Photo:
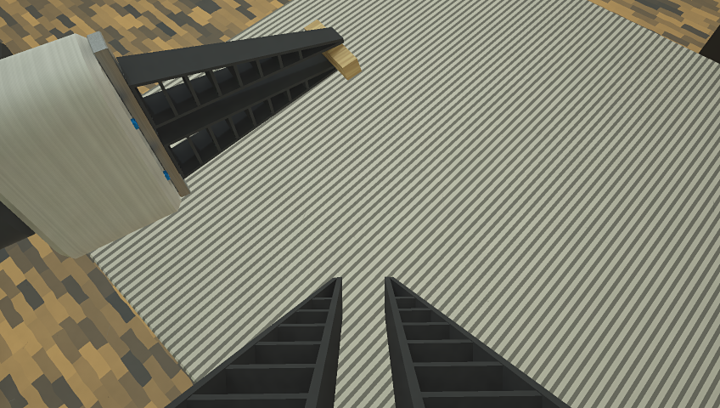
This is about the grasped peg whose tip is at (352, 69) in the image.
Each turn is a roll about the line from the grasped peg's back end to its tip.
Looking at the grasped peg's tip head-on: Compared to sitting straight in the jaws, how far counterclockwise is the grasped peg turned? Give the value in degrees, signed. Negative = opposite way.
12
